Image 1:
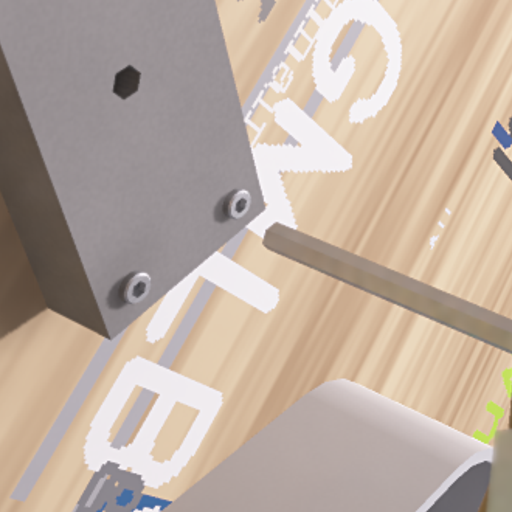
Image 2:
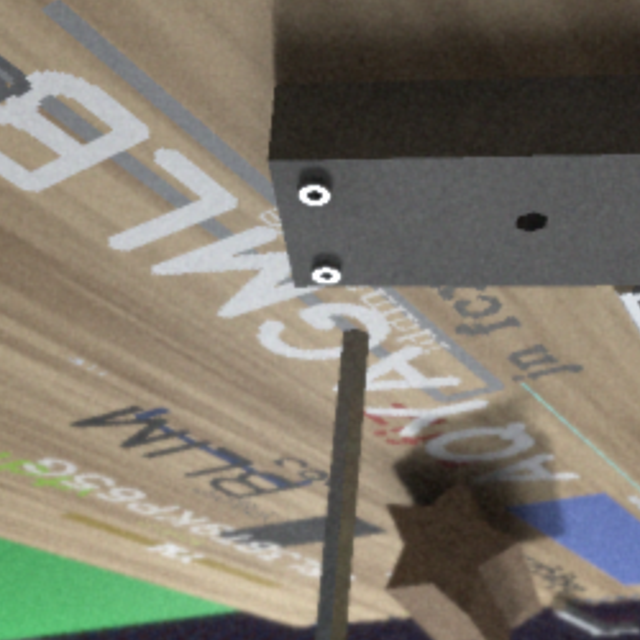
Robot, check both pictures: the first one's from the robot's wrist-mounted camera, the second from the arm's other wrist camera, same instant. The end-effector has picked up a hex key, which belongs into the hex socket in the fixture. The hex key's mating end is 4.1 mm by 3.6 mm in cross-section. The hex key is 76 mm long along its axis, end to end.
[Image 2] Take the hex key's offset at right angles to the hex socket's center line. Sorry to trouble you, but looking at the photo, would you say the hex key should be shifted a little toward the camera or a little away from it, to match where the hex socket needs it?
toward
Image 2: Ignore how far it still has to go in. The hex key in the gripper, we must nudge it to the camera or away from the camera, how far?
To the camera, 3.3 mm.
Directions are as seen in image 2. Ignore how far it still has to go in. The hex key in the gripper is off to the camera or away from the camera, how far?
Away from the camera, 3.3 mm.
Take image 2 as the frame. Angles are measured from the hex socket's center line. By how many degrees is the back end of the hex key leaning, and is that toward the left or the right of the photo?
3°, toward the left.
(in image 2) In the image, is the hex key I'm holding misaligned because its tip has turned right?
Yes
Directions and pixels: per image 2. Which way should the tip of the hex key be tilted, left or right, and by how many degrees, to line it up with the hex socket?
Left, 3 degrees
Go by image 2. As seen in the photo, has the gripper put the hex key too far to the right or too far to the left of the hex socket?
It has put it too far to the left.
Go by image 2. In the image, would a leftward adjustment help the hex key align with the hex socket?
No
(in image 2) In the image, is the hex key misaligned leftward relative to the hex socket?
Yes
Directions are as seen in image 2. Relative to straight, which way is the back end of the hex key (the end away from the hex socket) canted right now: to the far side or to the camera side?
Far side
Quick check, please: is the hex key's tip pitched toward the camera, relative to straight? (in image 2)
Yes
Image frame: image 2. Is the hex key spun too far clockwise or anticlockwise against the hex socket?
clockwise
